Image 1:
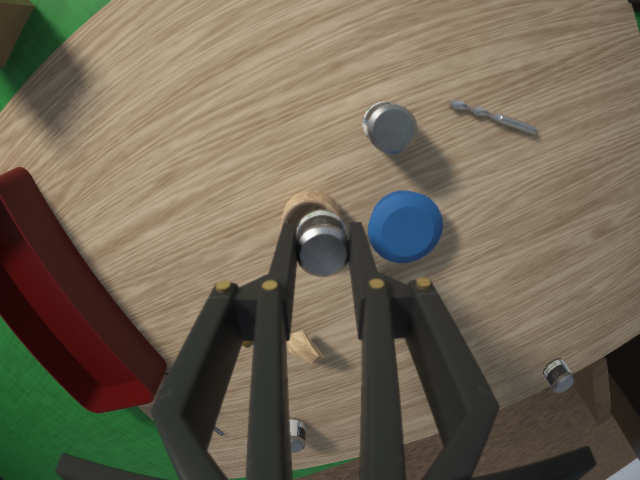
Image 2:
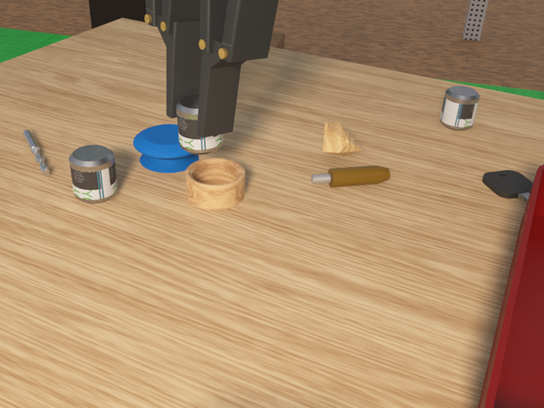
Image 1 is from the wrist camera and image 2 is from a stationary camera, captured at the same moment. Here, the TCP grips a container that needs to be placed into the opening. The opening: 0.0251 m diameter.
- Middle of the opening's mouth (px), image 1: (311, 228)
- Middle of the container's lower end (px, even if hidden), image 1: (321, 230)
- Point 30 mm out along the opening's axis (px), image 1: (309, 256)
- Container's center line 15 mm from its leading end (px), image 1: (322, 244)
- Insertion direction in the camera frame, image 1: [0.00, -0.44, 0.90]
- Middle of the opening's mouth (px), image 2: (215, 171)
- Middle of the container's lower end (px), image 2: (201, 146)
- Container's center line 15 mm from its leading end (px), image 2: (199, 120)
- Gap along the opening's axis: 14 mm
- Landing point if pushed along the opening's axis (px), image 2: (202, 170)
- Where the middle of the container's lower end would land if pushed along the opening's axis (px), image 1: (321, 219)
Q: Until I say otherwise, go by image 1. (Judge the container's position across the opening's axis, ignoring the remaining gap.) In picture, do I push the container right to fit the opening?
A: No
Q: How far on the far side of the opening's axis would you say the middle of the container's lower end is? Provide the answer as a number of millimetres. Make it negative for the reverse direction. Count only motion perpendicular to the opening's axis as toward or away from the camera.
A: -5
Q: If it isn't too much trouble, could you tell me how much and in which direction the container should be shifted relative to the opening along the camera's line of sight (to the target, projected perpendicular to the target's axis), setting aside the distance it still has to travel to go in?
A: 5 mm away from the camera
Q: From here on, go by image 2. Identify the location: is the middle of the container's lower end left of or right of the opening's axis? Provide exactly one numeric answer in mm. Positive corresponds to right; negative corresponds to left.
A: -7
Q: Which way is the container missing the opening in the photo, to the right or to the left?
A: It's missing it to the left.
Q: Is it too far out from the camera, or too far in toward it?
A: Too far out from the camera, 1 mm.
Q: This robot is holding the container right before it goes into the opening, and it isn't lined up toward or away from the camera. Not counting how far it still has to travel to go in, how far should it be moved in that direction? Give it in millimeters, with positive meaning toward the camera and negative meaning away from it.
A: +1 mm
